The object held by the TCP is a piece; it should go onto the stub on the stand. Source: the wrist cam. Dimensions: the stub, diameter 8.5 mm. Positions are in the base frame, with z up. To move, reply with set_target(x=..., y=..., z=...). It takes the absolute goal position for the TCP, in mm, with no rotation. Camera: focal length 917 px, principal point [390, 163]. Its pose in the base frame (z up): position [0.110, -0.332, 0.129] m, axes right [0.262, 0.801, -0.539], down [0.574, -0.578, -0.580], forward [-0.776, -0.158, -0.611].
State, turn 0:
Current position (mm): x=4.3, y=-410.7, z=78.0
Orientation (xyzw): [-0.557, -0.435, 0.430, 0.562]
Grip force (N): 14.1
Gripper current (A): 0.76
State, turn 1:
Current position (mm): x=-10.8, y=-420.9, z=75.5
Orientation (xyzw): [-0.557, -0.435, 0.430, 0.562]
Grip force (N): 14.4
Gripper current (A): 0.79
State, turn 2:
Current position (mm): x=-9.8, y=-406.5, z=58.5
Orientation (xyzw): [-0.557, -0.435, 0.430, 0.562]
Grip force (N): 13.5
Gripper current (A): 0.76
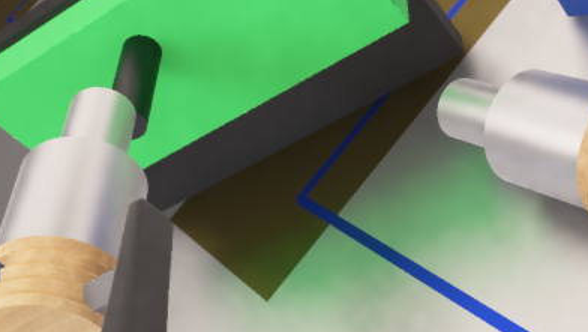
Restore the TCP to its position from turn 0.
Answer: set_target(x=4.3, y=-410.7, z=78.0)
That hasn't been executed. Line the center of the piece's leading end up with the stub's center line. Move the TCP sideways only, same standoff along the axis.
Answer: set_target(x=-9.6, y=-405.7, z=53.4)
